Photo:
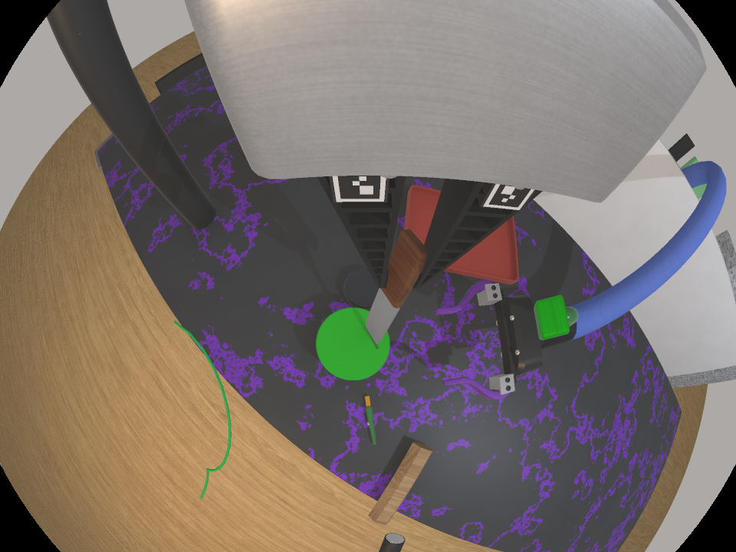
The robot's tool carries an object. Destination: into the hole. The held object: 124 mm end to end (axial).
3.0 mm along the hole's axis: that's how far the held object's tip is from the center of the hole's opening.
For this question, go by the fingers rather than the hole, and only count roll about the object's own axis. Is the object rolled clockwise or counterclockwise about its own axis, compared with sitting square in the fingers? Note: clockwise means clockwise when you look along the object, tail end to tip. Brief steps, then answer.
Across its tip, its midline runs from (366, 326) to (376, 343)
Square in the fingers, that would run from (371, 325) to (371, 344)
So it's rolled about 30° counterclockwise
Answer: Counterclockwise
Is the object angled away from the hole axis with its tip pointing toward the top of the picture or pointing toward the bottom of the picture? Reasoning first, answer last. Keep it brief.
Tip at (371, 334)
50 mm back along its center line: (384, 307)
If it were straight, that would be at (377, 329)
The difference has a component of 22.3 px toward the top of the picture
At about 1.27 px/mm, that's 22.3 / 1.27 = 17.6 mm
Its tail end leans asin(17.6 / 50) = 21° that way, so its tip points toward the bottom of the picture
Answer: Down
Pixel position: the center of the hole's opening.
(371, 337)
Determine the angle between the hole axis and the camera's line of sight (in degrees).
7
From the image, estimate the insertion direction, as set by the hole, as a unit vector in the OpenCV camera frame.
[-0.09, 0.30, 0.95]
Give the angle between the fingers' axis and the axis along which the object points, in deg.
20
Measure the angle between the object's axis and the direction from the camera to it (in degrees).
28
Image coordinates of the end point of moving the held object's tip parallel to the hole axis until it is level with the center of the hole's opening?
(371, 335)
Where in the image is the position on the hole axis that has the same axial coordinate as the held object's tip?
(372, 337)
